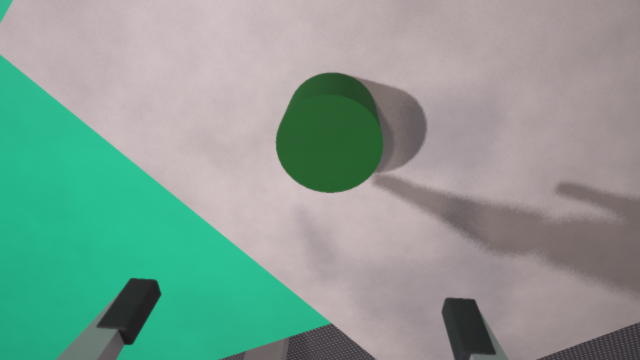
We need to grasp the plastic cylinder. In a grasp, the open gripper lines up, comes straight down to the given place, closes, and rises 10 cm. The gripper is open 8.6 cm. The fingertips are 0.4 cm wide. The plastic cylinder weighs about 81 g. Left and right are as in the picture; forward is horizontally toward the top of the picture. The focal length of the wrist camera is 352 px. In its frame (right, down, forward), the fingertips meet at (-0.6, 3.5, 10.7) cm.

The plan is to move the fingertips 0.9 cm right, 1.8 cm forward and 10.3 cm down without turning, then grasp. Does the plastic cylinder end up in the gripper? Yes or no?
Yes

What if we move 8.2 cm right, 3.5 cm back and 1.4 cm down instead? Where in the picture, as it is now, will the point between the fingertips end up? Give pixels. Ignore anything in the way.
(524, 342)

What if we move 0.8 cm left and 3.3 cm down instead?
(286, 226)

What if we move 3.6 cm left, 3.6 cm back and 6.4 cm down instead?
(246, 243)

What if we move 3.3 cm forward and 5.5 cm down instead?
(312, 126)
